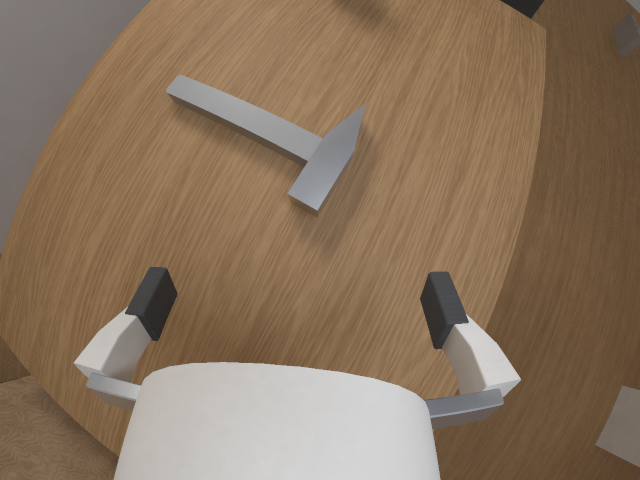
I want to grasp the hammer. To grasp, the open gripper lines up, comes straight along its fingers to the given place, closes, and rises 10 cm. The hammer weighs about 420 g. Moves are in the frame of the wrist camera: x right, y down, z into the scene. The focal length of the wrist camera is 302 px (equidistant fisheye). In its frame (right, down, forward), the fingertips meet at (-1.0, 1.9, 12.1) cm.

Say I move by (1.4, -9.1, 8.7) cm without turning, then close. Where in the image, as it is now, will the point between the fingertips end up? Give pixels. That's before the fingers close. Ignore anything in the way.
(325, 139)

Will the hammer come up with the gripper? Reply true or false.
false
